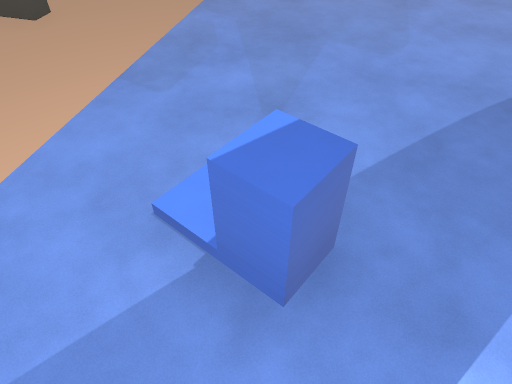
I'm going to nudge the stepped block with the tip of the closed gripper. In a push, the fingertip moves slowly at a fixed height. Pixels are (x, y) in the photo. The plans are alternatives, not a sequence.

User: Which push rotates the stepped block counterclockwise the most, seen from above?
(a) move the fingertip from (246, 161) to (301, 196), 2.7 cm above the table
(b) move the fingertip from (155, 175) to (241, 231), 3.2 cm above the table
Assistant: (b)
